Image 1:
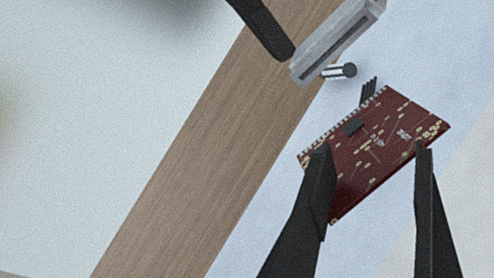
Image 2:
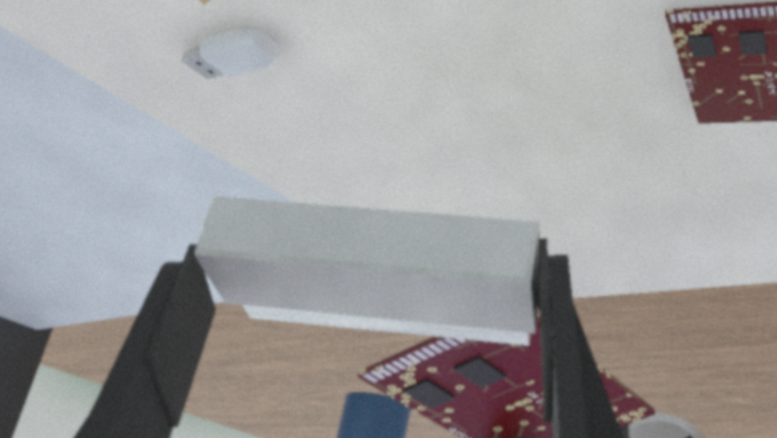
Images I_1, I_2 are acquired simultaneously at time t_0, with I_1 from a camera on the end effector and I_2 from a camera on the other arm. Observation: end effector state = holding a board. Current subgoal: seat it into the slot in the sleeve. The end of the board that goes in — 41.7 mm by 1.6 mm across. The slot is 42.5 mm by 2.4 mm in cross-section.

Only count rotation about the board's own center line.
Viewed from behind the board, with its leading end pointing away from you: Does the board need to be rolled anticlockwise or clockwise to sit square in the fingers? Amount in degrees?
32° clockwise
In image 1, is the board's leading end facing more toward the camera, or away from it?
Away
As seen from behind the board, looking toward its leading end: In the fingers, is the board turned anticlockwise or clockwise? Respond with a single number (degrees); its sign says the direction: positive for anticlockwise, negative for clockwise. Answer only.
32
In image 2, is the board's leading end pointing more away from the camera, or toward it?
Toward
